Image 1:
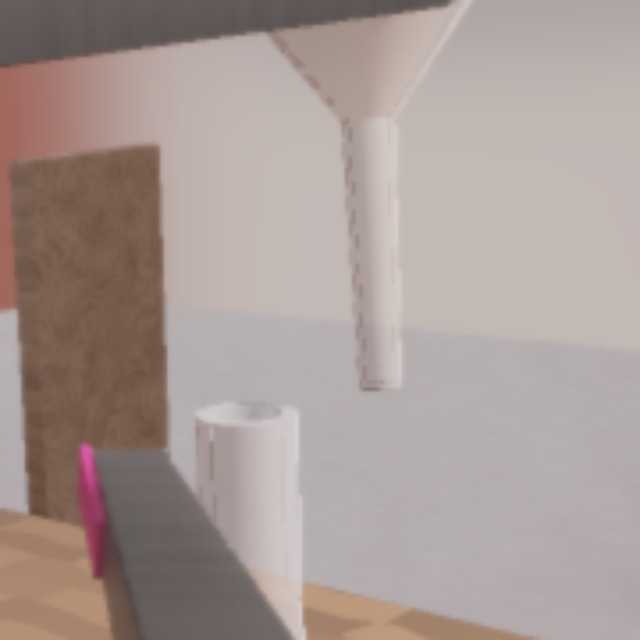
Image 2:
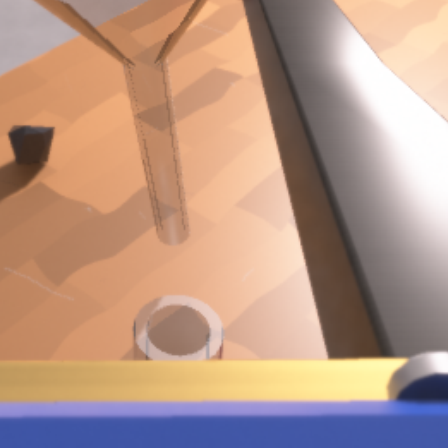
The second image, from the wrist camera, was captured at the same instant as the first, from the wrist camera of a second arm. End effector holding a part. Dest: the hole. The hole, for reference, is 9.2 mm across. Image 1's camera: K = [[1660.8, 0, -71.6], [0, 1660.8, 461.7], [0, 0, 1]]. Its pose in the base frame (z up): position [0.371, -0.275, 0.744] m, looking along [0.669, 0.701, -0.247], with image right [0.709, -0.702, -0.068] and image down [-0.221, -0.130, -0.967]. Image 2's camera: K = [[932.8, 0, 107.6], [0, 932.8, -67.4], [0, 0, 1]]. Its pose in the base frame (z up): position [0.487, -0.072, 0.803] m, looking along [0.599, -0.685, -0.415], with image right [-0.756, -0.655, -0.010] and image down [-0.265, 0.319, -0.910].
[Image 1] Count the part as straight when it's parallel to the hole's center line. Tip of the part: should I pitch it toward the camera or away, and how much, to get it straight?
Away, 8.2°

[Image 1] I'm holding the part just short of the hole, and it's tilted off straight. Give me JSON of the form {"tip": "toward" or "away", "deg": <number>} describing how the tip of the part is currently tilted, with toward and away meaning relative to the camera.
{"tip": "toward", "deg": 8.2}

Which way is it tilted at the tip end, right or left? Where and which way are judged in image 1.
right

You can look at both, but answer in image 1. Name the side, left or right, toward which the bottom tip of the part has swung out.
right

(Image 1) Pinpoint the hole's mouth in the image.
[246, 413]

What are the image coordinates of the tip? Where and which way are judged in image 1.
[380, 388]

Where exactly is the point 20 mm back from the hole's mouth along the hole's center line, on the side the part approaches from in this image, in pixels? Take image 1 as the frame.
[243, 259]

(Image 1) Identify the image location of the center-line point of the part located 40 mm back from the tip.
[365, 70]

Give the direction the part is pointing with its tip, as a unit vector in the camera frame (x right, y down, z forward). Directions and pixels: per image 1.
[0.07, 0.99, 0.10]

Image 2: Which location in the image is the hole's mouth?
[178, 329]

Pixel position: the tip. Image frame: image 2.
[173, 233]

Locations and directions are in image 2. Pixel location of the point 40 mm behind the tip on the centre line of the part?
[138, 20]

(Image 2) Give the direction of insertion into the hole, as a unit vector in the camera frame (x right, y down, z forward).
[0.01, 0.91, 0.41]

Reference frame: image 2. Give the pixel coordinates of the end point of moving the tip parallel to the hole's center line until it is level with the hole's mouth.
[173, 245]

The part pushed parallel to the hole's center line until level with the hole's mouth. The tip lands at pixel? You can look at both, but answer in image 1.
[380, 407]
